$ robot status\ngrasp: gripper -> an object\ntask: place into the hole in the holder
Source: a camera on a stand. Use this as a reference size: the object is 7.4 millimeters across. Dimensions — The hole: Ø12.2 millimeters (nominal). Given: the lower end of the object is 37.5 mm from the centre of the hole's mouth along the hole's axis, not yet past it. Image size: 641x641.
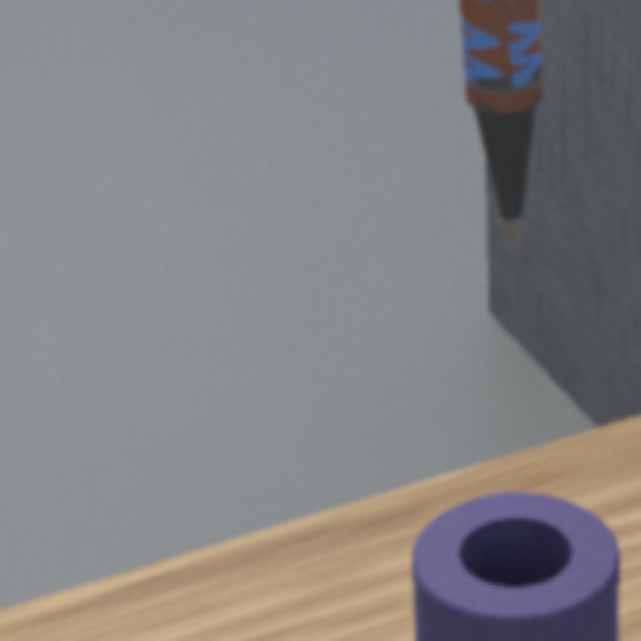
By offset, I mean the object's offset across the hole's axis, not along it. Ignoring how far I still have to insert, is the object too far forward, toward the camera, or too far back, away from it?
It's too far forward.
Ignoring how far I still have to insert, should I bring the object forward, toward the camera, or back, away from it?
I should bring it back.
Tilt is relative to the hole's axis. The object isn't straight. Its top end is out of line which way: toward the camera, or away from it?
away
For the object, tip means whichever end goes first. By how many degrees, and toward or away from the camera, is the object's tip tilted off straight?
2 degrees, toward the camera.
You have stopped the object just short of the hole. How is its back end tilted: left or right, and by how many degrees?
Left, 2°
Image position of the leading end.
[513, 252]
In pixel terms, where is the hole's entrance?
[515, 551]
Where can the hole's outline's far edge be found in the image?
[515, 517]
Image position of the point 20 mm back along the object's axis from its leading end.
[502, 65]
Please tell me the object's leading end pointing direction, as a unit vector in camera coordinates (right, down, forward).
[0.04, 0.88, 0.48]
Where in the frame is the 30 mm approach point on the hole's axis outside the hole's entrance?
[511, 312]
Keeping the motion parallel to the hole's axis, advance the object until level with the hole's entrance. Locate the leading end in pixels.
[518, 556]
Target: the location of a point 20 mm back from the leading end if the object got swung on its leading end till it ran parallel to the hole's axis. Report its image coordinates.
[511, 68]
